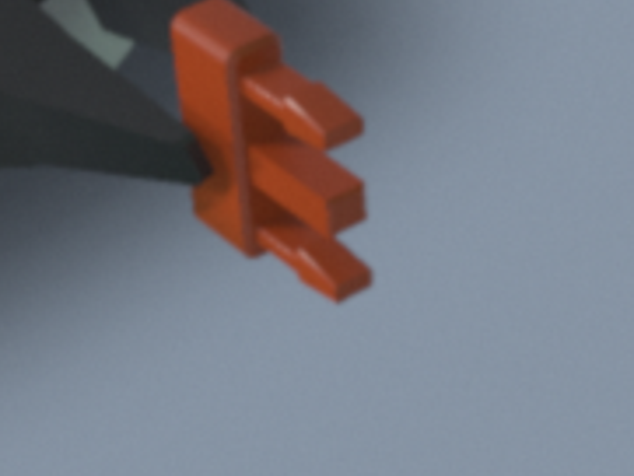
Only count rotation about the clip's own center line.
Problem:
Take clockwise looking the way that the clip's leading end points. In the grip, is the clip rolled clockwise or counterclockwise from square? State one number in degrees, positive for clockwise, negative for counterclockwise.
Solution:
-19
